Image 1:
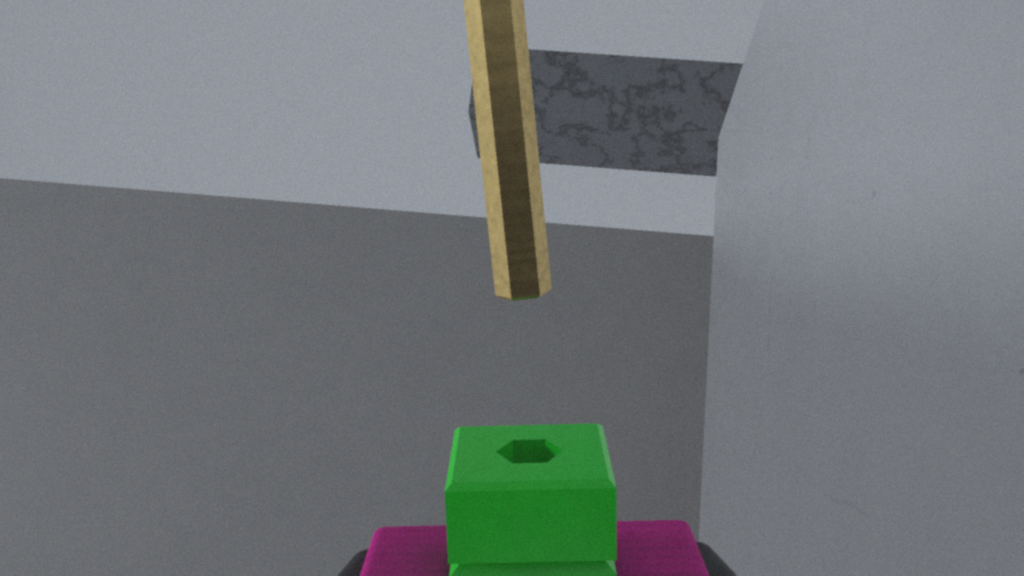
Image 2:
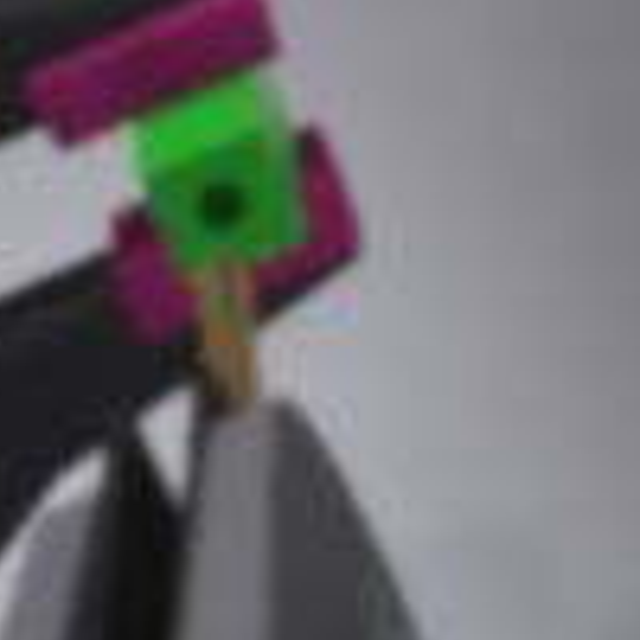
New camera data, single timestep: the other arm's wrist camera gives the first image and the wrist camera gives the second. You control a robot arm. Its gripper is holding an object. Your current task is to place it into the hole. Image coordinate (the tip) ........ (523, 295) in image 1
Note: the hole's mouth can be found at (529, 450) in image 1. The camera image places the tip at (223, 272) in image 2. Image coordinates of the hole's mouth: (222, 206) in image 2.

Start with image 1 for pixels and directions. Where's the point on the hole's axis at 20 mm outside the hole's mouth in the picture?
(520, 133)
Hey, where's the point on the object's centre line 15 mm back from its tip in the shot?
(497, 41)
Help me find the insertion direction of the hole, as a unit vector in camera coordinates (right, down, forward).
[0.03, 0.97, 0.24]
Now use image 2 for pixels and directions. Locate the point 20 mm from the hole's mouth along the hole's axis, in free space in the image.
(233, 341)
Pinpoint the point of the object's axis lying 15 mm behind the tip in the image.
(233, 364)
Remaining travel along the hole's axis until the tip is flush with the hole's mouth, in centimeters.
1.0 cm
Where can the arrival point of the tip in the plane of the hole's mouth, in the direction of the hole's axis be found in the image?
(218, 207)
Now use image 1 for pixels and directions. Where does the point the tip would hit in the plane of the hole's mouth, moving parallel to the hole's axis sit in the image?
(528, 452)
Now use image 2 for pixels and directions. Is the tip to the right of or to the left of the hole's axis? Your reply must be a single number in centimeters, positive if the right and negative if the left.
0.0
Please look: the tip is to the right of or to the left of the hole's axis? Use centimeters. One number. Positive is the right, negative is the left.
0.0
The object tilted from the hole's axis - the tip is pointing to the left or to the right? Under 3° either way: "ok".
ok
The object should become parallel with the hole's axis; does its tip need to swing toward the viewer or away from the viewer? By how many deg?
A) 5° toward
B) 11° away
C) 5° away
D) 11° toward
A
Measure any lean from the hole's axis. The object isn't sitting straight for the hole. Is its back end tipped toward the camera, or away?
Toward
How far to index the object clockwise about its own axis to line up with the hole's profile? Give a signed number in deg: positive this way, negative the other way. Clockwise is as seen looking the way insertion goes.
5
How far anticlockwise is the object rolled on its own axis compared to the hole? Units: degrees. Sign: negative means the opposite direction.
5
